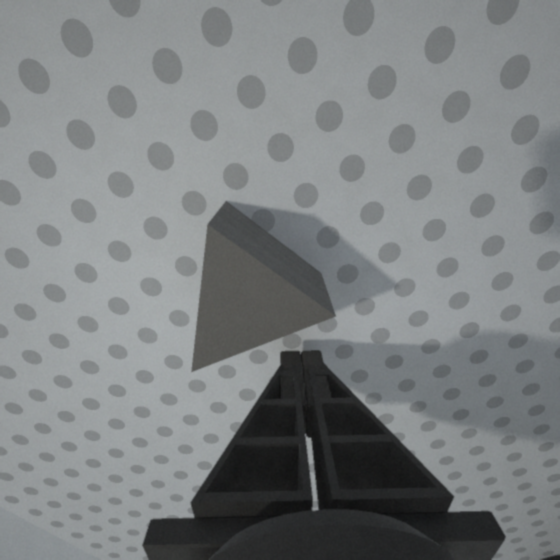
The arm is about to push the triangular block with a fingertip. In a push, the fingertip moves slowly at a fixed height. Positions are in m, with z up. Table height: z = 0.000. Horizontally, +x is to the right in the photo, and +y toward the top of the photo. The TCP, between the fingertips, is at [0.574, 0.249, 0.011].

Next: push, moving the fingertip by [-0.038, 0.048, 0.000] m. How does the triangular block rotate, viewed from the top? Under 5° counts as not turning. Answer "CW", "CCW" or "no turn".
CW

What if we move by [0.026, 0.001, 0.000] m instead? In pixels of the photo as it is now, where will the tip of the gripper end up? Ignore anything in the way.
[355, 363]

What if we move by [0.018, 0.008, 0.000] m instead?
[339, 351]
